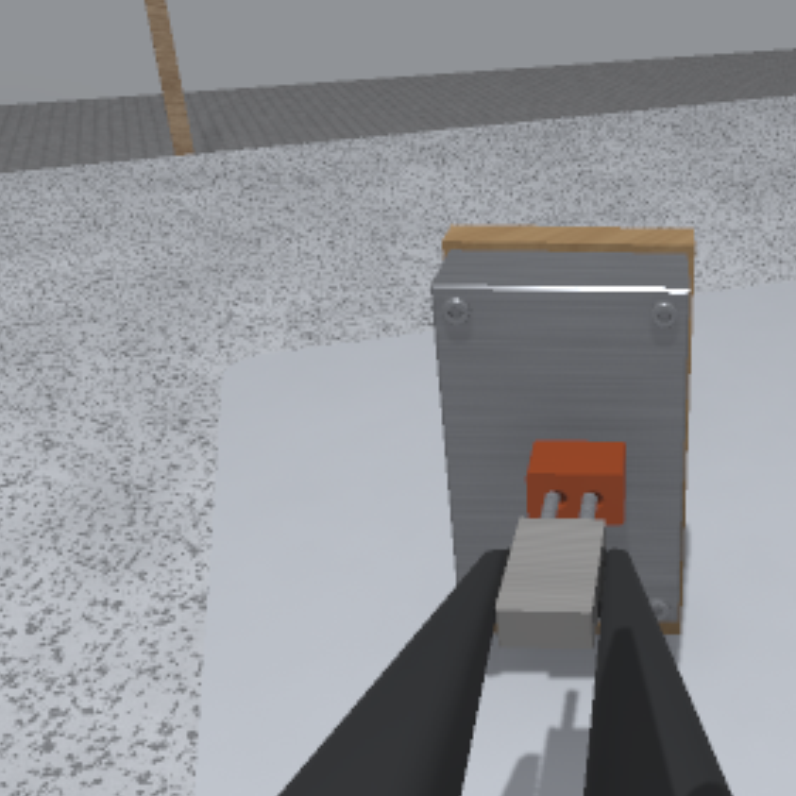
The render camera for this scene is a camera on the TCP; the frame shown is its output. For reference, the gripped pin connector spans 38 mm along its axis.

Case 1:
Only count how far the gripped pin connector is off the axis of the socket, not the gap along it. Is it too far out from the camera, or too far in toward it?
Too far in toward the camera, 6 mm.

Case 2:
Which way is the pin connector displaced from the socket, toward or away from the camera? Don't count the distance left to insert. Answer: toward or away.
toward

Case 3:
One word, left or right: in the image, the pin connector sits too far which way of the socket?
left

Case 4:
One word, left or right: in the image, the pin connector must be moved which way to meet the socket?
right

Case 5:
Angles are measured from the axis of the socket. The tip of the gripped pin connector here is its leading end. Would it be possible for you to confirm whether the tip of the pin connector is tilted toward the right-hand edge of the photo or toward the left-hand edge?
It is tilted toward the right-hand edge.
